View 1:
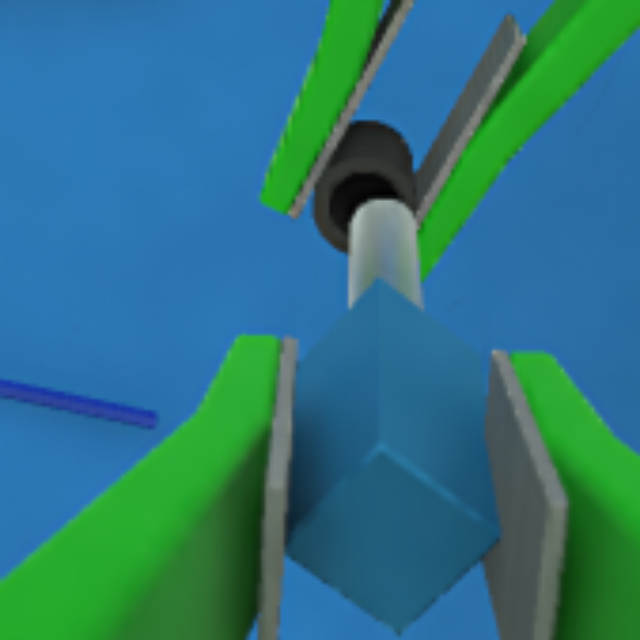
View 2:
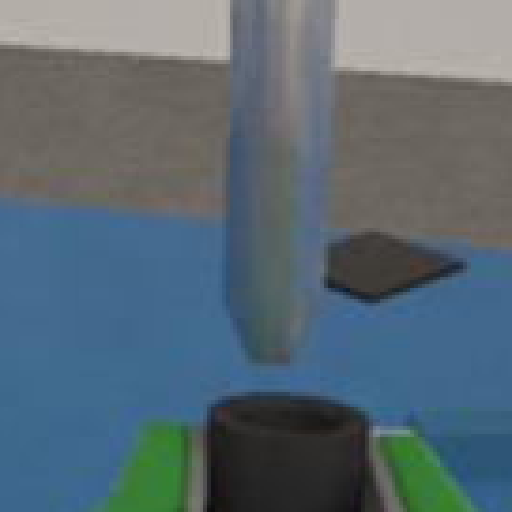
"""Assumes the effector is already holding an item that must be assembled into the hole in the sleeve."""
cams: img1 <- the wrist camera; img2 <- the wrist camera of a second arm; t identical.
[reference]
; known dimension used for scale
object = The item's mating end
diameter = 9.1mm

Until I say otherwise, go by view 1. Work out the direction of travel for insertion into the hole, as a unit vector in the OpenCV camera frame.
[0.09, -0.35, 0.93]
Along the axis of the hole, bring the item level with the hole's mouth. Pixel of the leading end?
(383, 204)
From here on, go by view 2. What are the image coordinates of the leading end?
(270, 360)
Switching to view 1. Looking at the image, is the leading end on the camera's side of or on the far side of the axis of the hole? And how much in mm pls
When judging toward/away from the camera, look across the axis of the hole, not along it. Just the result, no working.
0.5 mm to the camera's side
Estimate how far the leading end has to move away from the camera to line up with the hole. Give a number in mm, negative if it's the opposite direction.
0.5
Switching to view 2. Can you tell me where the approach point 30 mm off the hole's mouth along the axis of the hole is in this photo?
(313, 84)
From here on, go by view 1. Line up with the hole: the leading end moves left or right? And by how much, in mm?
2.7 mm left
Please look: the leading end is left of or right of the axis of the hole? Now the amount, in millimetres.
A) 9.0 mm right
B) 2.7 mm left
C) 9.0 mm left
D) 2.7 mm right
D
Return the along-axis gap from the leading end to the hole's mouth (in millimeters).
5.4
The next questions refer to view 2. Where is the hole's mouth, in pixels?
(288, 414)
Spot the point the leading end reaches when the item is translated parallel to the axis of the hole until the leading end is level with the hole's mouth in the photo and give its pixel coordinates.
(266, 417)
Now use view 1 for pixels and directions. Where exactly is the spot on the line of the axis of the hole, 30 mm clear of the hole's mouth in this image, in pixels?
(362, 277)
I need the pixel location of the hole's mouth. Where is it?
(364, 208)
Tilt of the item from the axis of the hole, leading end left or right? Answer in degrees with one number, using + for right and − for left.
0
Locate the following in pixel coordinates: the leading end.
(383, 215)
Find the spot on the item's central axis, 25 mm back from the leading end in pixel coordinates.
(384, 286)
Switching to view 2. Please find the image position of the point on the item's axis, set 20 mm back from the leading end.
(278, 137)
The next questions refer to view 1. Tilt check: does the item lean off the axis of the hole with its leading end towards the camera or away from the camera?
Towards
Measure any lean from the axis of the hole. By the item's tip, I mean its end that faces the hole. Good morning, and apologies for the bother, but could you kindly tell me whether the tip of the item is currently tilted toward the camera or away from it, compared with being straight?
Toward
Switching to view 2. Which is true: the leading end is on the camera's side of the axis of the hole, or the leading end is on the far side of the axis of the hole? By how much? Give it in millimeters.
1.8 mm to the camera's side
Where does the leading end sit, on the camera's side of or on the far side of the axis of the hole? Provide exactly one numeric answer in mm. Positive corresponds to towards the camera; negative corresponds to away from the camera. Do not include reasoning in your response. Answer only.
1.8
